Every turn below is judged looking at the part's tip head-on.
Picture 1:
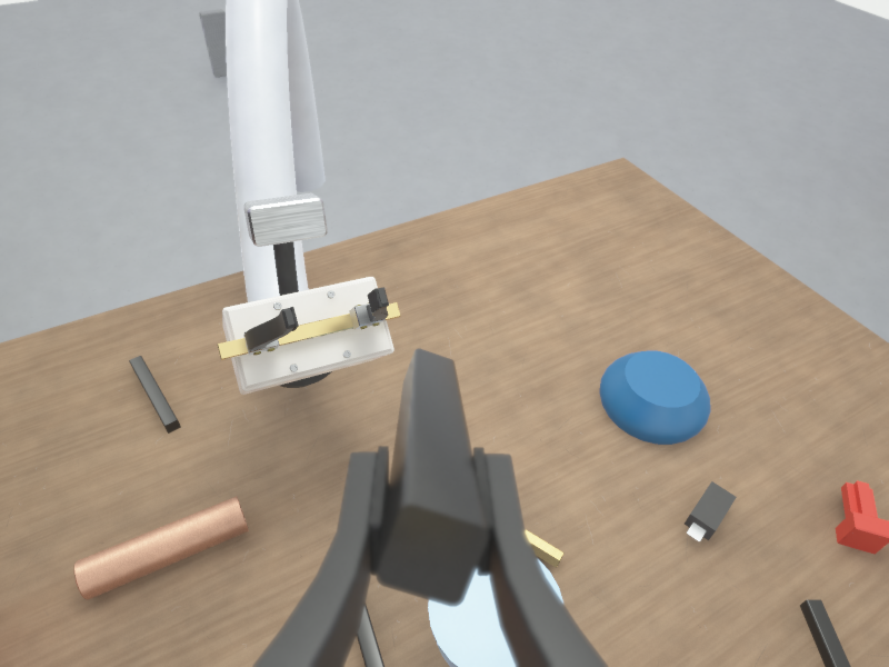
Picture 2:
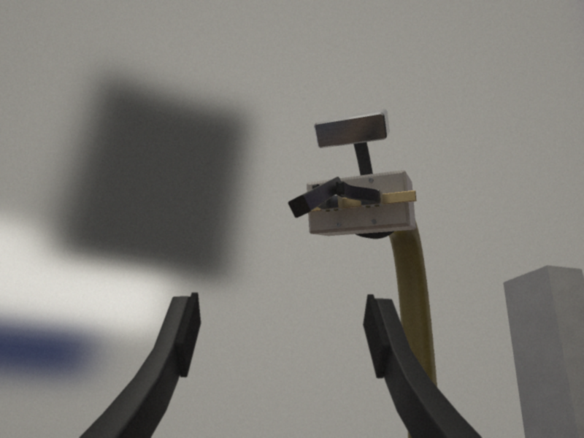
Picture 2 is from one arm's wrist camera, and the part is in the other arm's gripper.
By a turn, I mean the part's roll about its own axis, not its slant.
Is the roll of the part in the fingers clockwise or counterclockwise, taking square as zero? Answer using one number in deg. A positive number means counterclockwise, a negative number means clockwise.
18
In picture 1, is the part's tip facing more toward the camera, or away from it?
away
